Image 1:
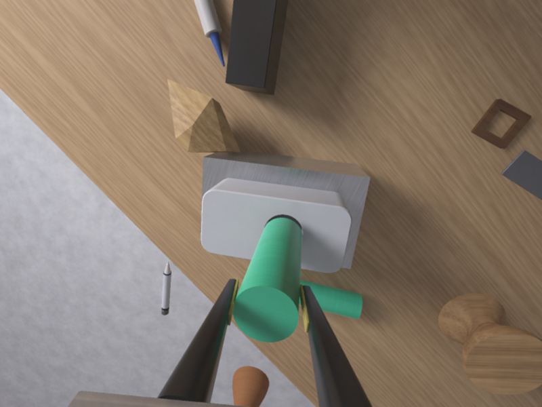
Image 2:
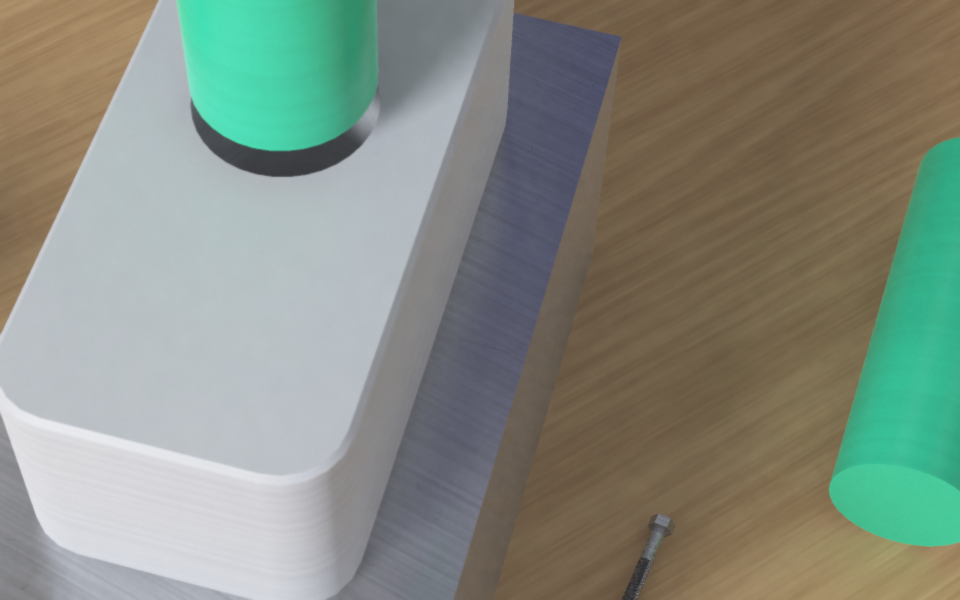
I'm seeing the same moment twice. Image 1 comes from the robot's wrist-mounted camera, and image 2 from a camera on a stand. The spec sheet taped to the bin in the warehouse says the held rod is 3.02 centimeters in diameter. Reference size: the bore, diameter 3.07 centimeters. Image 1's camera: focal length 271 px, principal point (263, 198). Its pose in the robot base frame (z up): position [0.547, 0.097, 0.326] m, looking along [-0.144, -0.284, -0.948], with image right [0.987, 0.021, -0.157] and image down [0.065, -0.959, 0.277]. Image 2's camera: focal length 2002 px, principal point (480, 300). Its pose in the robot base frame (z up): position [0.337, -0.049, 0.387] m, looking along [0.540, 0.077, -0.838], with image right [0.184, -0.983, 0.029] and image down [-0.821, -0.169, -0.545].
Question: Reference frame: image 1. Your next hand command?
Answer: It's lined up and straight, so push it straight in.
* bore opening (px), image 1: (283, 233)
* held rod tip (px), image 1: (282, 236)
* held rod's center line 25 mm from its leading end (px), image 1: (279, 251)
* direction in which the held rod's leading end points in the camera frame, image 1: [0.16, -0.28, 0.95]
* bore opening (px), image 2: (285, 101)
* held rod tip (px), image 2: (283, 75)
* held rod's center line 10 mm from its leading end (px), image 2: (280, 34)
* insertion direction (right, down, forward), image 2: [-0.03, 0.54, 0.84]
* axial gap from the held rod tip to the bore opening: 7 mm
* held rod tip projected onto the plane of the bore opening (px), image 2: (285, 101)
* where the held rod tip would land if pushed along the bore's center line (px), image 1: (283, 233)

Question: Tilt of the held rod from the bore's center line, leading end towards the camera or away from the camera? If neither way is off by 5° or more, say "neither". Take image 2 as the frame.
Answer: neither
